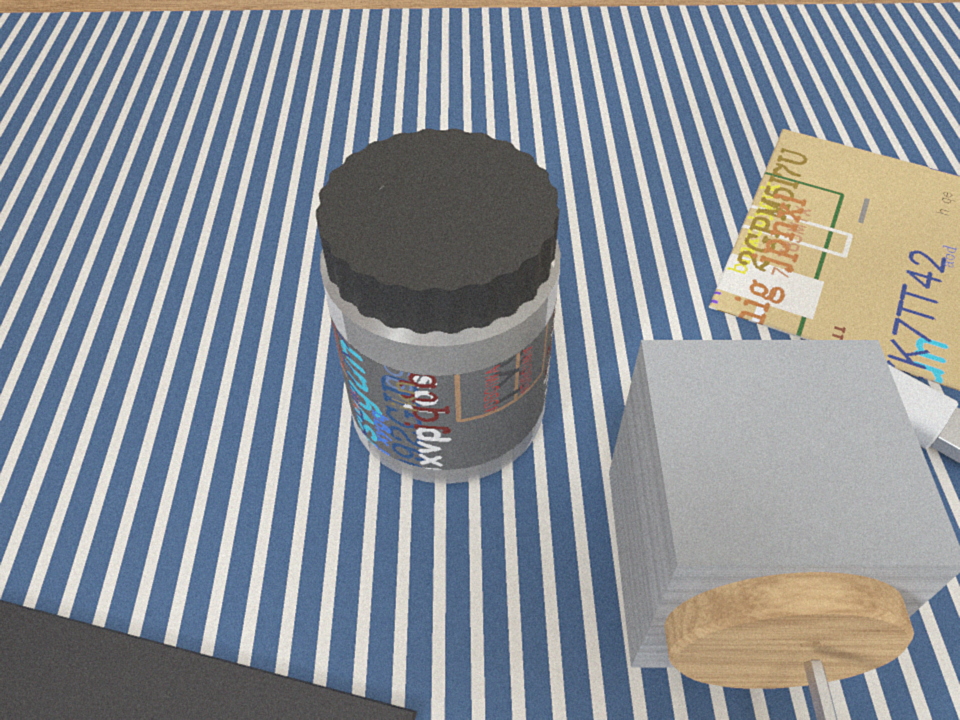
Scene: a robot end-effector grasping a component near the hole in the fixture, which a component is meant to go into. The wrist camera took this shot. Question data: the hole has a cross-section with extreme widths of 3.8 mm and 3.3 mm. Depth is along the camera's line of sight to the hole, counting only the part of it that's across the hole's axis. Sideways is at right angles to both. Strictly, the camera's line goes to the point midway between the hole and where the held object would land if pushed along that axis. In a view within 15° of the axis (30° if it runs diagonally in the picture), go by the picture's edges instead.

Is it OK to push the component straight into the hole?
Yes. It's lined up and straight, so push it straight in.
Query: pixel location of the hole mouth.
(810, 643)
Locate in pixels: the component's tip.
(812, 662)
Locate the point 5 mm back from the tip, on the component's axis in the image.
(820, 692)
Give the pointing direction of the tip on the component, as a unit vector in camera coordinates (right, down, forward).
[0.00, -0.79, 0.62]
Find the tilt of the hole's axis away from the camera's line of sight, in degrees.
72°
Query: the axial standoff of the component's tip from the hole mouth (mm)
2.9 mm
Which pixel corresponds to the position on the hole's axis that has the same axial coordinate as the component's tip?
(814, 661)
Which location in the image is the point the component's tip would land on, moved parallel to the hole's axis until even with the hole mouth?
(808, 644)
